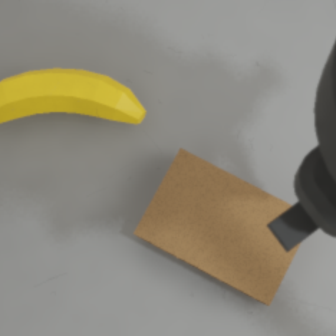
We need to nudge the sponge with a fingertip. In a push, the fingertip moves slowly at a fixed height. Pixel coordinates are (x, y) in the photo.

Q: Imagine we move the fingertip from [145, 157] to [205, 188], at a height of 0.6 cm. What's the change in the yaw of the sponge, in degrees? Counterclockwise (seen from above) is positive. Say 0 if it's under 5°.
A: -15
